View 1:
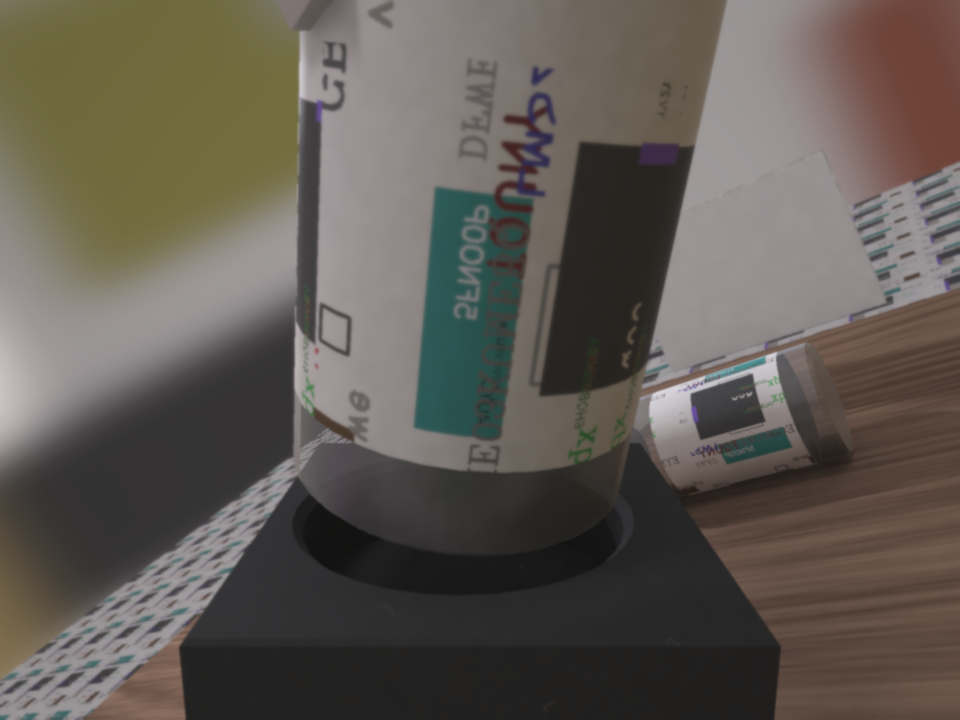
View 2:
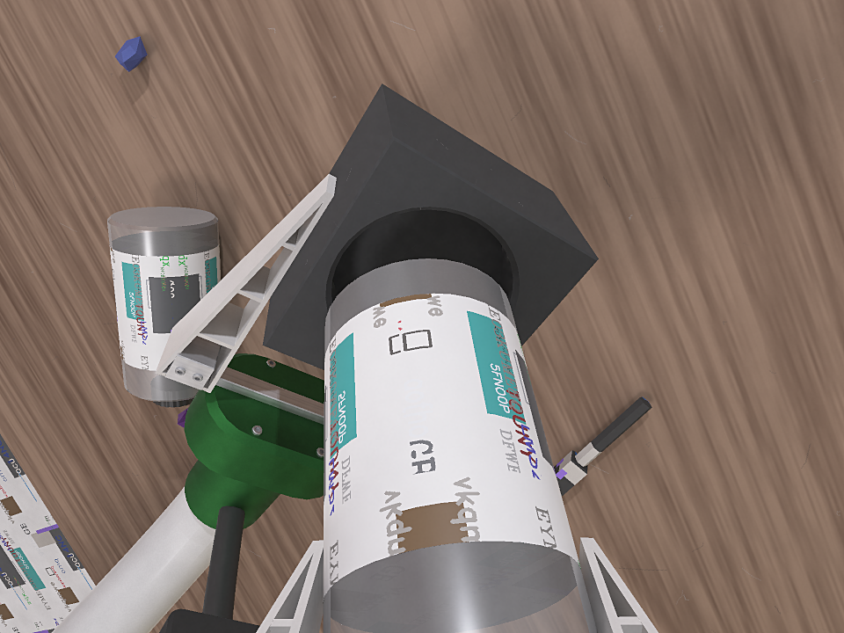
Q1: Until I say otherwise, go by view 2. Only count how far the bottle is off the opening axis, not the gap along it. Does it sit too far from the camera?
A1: Yes.
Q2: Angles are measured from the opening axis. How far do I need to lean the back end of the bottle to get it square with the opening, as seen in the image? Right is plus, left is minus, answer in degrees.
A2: 2°
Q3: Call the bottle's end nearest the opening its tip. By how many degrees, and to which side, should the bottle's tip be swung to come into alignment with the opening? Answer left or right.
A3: 2 degrees, left
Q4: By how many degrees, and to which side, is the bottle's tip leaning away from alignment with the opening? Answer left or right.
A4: 2 degrees, right
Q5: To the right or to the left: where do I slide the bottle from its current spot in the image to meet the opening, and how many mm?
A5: To the right, 3.7 mm
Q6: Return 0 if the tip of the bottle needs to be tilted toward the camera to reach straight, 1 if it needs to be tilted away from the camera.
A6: 1
